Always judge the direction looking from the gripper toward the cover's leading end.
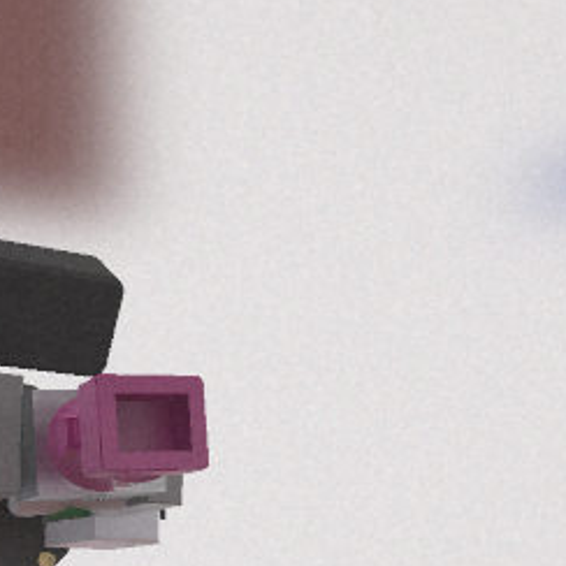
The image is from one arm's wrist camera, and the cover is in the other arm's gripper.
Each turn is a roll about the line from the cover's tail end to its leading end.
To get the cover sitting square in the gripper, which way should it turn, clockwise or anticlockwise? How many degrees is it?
6 deg anticlockwise
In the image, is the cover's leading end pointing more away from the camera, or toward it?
toward
